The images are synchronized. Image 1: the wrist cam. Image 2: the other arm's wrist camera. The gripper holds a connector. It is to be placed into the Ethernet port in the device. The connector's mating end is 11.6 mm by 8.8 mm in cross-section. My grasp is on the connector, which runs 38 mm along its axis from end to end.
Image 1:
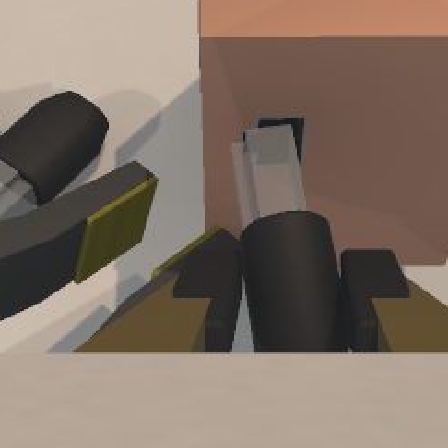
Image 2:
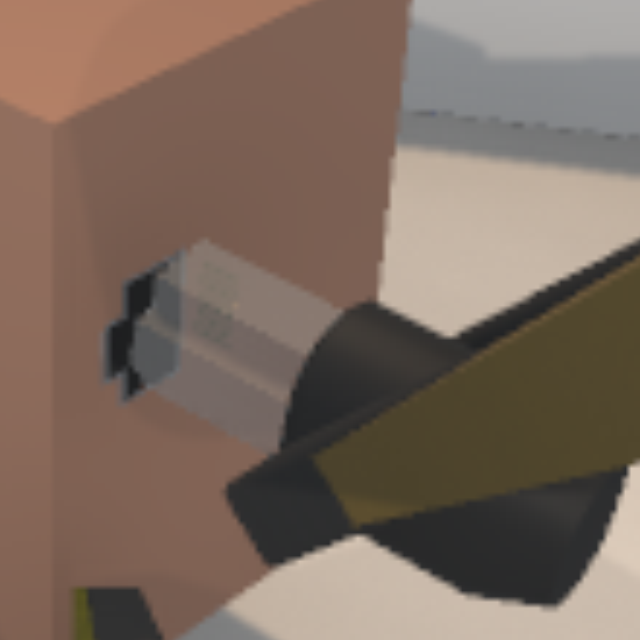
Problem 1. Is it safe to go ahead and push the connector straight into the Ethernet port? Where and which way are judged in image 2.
No. Swing the connector's back end 9° closer to the camera, pivoting on its tip. Move the connector 1.9 mm down in the image and 4.6 mm farther from the camera. Then slide it straight in.
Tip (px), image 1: (268, 145)
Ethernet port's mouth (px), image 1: (279, 142)
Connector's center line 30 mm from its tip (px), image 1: (300, 336)
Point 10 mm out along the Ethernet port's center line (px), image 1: (282, 196)
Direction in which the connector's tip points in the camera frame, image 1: [-0.16, -0.87, 0.47]
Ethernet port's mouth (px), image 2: (152, 328)
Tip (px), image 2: (171, 311)
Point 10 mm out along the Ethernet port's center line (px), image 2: (241, 376)
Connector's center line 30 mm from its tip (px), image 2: (493, 485)
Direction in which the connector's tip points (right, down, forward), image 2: [-0.75, -0.45, 0.49]
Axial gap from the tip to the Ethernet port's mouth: 3.9 mm
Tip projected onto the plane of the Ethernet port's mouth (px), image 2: (136, 293)
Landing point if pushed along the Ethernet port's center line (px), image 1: (267, 124)
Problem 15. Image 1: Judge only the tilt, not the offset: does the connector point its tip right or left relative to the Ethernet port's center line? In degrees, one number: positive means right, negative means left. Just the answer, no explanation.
-6
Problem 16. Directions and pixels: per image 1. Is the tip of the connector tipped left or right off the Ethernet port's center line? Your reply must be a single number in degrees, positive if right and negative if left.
-6
